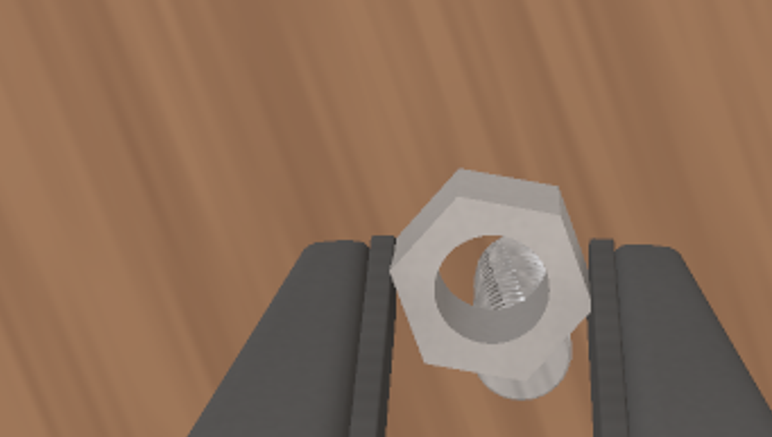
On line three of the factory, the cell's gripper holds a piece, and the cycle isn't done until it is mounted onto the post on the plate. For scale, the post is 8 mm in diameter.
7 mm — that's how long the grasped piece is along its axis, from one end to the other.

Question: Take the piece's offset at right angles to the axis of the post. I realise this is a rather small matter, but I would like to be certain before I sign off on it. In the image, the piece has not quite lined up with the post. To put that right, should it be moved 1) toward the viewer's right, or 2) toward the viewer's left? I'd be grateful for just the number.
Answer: 1
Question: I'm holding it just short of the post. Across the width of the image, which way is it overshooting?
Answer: To the left.
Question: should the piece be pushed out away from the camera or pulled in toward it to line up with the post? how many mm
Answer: pushed out away from the camera, 10.9 mm
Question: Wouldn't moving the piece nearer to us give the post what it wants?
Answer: No
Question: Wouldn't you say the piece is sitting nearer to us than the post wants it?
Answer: Yes
